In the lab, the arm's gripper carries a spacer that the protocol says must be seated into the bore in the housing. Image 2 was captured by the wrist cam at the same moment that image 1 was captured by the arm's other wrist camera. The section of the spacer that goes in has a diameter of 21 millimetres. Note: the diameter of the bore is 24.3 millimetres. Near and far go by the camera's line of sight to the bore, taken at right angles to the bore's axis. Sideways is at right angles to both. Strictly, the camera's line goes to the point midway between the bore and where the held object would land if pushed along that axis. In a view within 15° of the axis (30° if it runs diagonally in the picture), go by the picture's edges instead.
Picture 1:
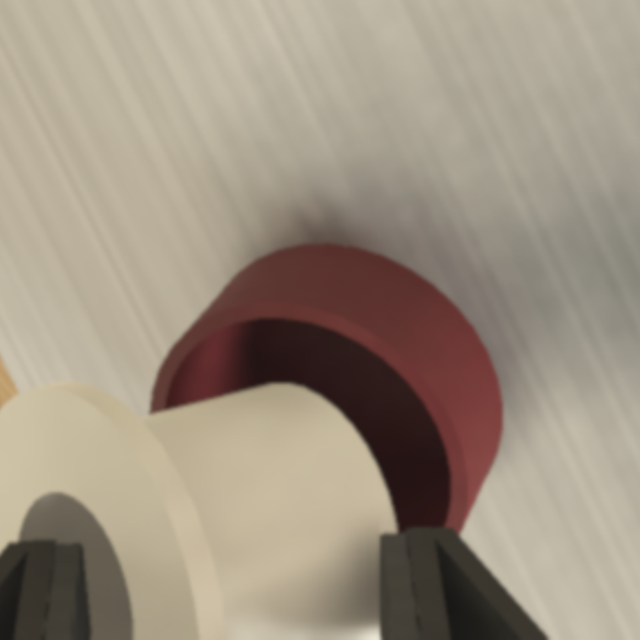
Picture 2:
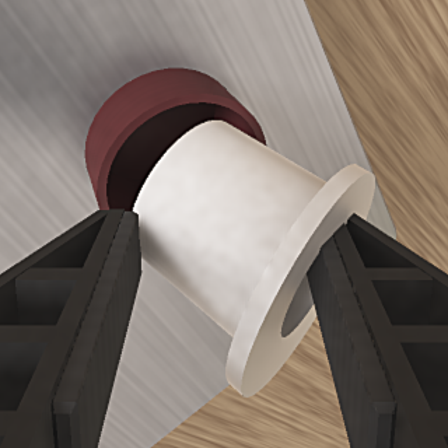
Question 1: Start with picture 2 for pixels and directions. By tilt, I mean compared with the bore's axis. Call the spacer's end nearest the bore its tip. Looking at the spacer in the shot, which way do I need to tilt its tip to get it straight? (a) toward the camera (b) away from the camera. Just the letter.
b
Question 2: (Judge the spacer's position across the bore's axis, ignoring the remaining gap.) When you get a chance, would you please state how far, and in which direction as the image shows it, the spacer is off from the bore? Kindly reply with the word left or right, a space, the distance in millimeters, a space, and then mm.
left 0.9 mm
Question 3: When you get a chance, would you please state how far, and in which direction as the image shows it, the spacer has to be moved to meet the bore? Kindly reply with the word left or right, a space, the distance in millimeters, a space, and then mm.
right 0.9 mm
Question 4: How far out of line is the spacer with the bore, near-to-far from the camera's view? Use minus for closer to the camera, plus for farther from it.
-2.6 mm
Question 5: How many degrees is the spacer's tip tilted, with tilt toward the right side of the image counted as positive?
-20.4°
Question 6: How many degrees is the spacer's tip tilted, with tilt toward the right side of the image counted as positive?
-20.4°
